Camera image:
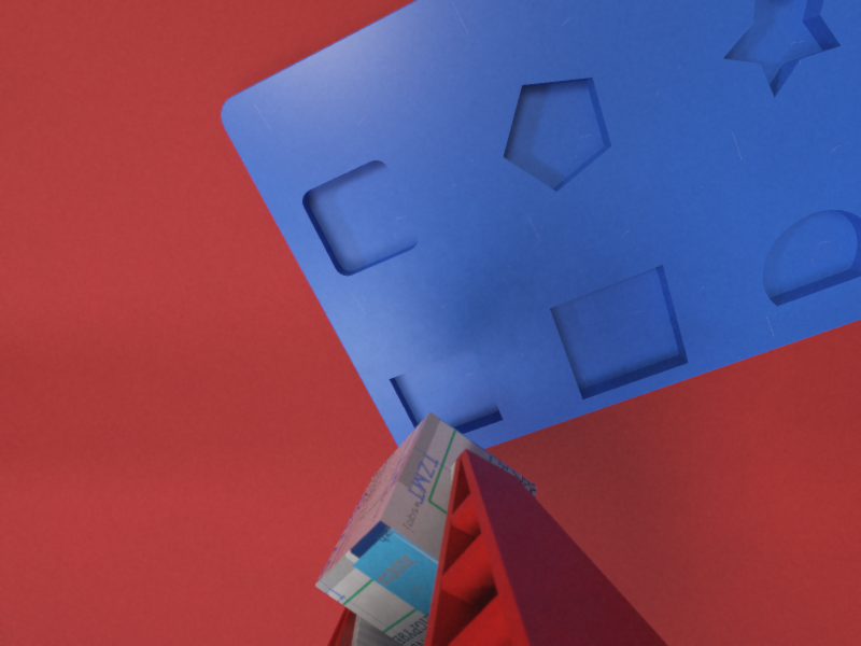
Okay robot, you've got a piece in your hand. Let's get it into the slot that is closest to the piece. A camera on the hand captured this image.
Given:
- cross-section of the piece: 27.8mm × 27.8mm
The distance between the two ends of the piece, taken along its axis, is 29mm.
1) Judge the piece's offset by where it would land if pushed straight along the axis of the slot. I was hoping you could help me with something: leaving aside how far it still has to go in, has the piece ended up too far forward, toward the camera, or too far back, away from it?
forward

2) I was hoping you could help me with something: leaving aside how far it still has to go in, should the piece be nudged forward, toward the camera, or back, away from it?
back

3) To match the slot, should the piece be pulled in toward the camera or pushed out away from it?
Pushed out

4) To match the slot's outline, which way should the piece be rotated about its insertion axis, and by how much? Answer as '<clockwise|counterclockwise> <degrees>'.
clockwise 34

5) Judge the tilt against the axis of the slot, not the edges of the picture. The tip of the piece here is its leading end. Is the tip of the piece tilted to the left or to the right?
The tip is tilted to the right.

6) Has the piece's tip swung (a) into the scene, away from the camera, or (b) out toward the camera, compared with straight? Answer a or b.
b
